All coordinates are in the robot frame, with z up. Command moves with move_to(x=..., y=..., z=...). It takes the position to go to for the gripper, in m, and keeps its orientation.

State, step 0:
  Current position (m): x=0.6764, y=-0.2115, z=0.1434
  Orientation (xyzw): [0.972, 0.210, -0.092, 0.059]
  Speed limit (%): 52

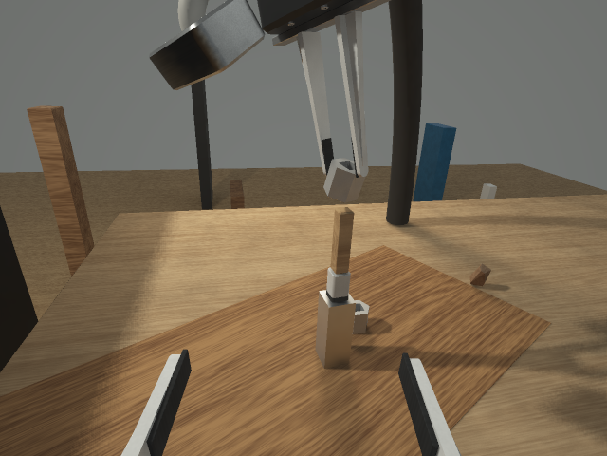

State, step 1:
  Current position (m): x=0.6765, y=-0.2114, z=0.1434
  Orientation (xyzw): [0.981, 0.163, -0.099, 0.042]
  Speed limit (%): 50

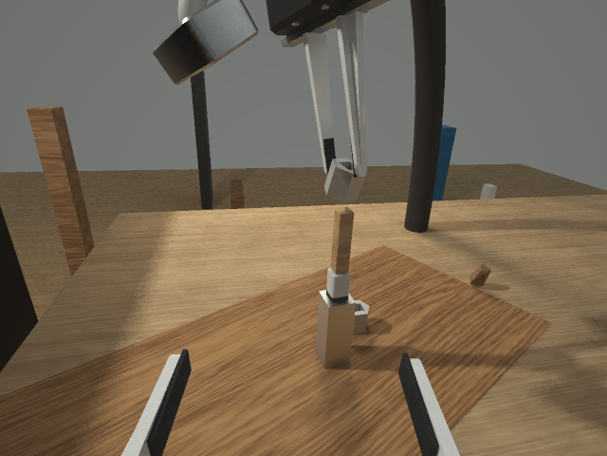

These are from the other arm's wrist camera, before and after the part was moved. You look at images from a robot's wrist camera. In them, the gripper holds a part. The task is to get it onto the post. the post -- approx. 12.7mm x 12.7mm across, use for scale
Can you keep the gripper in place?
move_to(x=0.6765, y=-0.2114, z=0.1434)
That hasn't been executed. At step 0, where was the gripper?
x=0.6764, y=-0.2115, z=0.1434
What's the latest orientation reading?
[0.981, 0.163, -0.099, 0.042]
